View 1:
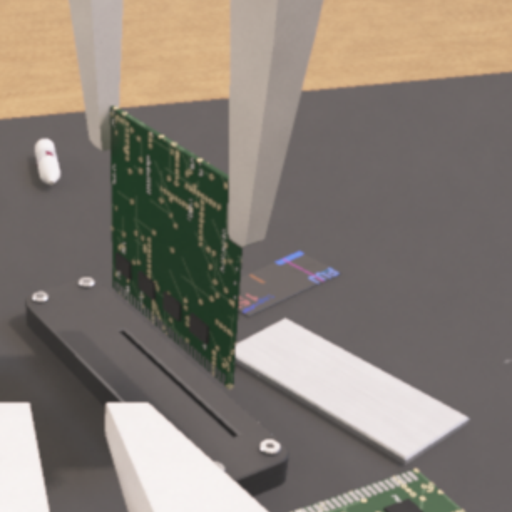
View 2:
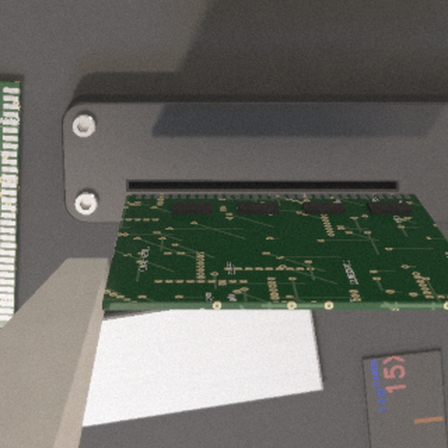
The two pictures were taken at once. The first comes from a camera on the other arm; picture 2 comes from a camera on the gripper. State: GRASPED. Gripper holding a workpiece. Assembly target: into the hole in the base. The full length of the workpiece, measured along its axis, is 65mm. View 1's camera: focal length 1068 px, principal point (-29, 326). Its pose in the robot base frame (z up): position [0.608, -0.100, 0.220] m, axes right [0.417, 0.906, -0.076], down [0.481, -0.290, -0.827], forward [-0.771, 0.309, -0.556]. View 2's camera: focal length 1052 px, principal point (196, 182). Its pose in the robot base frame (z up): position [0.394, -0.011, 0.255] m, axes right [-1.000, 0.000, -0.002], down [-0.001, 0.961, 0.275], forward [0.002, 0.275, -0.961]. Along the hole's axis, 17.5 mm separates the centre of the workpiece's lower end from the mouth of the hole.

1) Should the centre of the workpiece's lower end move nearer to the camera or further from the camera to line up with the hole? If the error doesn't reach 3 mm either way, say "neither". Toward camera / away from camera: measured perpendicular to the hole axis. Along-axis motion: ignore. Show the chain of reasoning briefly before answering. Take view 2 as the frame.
View 2: leading end at (270, 197), hole at (262, 185)
View 1: leading end at (168, 334), hole at (174, 378)
Let g be the gap along the axis, d the offset away from view 2's camera, and s the offset to the right in view 2
s ≈ 1.2 mm
In view 2 it looks 2.9 mm out along the axis: 0.28 g + 0.96 d - 0.01 s = 2.9
In view 1 it looks 13.5 mm out along the axis: 0.8 g + 0.44 d + 0.4 s = 13.5
Solving: g = 17.4 mm, d = -2.0 mm
Answer: neither
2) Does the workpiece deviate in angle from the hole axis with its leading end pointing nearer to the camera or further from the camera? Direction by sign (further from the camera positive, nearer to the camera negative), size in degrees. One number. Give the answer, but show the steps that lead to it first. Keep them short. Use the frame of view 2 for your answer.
Leading end at (270, 197)
50 mm back along its center line: (289, 274)
If it were straight, that would be at (288, 277)
The difference has a component of 2.4 px nearer to the camera
At about 5.19 px/mm, that's 2.4 / 5.19 = 0.5 mm
Its tail end leans asin(0.5 / 50) = 1° that way, so its leading end points further from the camera
Answer: +1
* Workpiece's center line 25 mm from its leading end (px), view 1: (169, 266)
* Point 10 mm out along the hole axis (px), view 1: (175, 353)
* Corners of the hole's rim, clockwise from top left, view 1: (120, 331), (125, 329), (237, 432), (231, 434)
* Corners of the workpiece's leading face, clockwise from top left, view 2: (132, 193), (409, 193), (408, 200), (132, 200)
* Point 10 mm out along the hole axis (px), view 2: (265, 197)
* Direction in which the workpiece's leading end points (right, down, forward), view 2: [0.00, -0.27, 0.96]
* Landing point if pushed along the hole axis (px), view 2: (265, 176)
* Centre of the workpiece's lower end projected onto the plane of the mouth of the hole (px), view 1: (167, 379)
